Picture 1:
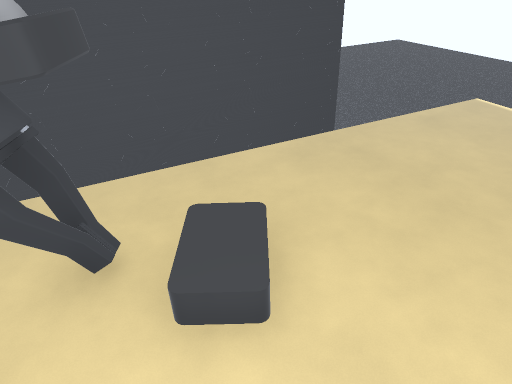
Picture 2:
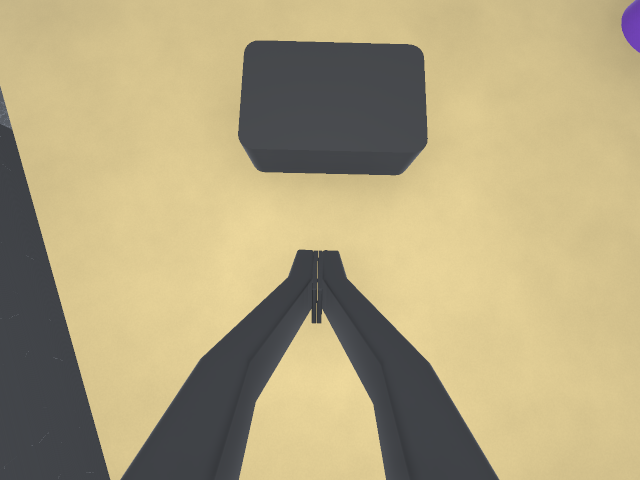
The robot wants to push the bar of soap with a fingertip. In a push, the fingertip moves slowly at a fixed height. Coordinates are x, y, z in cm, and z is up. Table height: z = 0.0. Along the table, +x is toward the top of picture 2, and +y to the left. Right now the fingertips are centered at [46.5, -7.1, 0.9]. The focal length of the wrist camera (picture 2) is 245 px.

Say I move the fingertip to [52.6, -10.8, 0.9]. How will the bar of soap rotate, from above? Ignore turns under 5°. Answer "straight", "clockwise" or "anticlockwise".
anticlockwise

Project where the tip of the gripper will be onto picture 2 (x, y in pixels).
[388, 148]

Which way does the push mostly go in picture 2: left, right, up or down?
up

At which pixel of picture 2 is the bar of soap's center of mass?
[332, 112]
